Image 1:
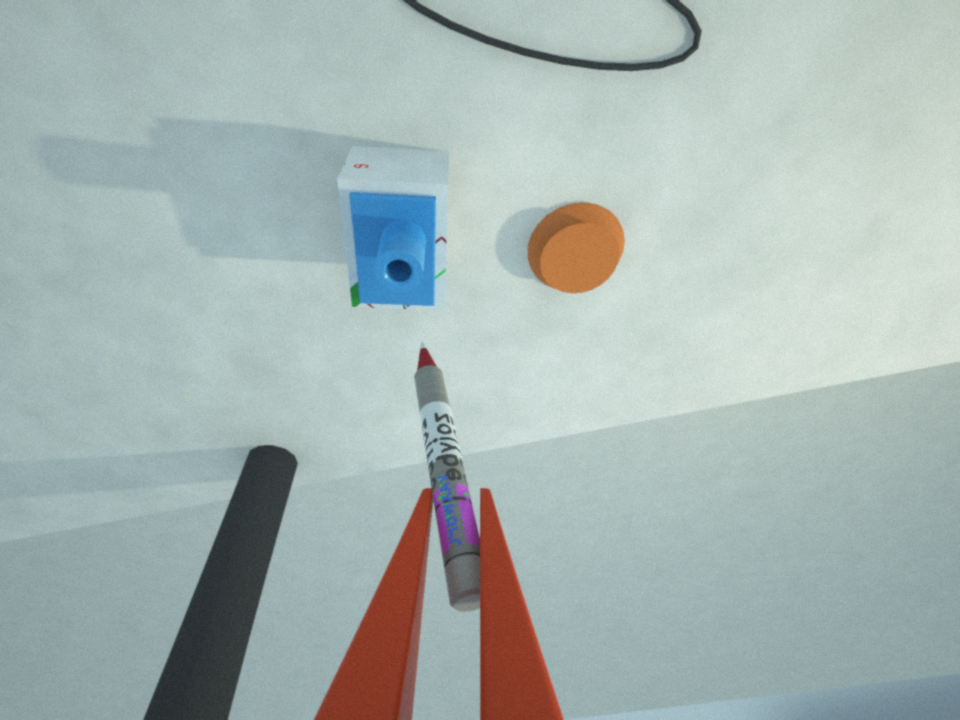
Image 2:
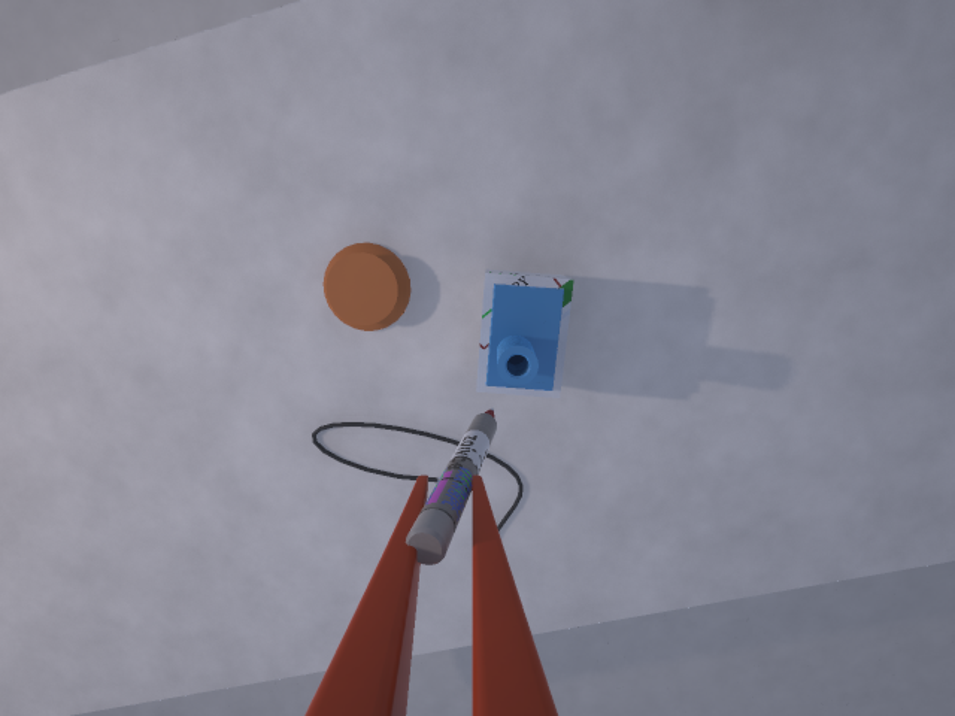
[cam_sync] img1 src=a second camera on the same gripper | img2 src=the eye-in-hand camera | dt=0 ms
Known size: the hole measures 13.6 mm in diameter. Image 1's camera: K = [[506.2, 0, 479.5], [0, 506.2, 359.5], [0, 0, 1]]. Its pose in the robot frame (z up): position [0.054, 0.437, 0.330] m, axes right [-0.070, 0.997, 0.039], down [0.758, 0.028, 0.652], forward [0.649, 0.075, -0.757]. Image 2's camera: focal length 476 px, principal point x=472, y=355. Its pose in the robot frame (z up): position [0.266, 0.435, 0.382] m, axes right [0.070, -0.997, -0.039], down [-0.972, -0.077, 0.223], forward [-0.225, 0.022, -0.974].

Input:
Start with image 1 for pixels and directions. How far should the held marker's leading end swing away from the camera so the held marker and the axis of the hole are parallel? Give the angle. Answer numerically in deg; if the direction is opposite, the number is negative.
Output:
-2

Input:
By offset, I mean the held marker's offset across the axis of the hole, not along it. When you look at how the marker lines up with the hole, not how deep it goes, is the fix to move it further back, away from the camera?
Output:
Yes

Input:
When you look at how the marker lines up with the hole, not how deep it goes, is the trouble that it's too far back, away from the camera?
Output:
No

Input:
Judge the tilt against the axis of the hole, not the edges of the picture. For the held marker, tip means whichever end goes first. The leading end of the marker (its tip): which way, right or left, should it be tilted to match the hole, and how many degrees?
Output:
Right, 9°

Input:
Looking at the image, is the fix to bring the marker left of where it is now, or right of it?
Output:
The fix is to bring it left.

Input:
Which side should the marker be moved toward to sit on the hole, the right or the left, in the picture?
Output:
left

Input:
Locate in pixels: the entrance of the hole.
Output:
x=398, y=272

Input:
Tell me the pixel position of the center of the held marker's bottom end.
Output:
x=422, y=343

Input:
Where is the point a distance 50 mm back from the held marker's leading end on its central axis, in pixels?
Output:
x=438, y=430

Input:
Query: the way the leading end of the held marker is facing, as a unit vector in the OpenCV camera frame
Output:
[-0.20, -0.63, 0.75]

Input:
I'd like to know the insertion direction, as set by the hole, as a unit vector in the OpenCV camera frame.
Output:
[-0.04, -0.65, 0.76]

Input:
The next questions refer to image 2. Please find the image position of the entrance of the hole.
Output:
x=517, y=366

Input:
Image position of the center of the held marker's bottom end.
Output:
x=492, y=409

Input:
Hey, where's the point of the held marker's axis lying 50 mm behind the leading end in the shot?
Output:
x=471, y=452

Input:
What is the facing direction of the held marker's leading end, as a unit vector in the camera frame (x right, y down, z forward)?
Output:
[0.20, -0.22, 0.95]

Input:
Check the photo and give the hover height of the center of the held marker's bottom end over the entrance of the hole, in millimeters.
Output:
66.4 mm

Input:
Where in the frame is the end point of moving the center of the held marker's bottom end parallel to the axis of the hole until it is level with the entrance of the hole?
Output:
x=492, y=373

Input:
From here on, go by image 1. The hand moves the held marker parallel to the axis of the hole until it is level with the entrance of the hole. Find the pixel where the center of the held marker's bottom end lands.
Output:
x=428, y=263
